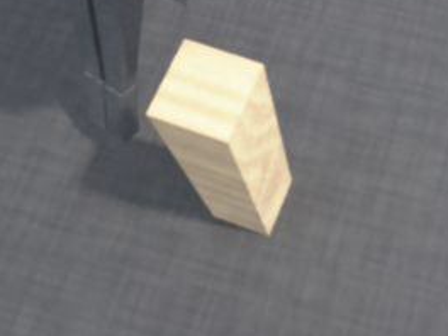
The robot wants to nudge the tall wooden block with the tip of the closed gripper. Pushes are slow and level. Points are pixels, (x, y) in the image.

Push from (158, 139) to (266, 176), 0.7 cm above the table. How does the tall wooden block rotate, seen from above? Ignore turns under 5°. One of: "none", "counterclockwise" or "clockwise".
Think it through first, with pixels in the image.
In the image, it goes mostly right.
The center of mass is at (233, 154). Projected to the push's height, it's at (251, 193).
The push's line passes above the center of mass.
Pushing right, above the center of mass, turns it clockwise.
Answer: clockwise
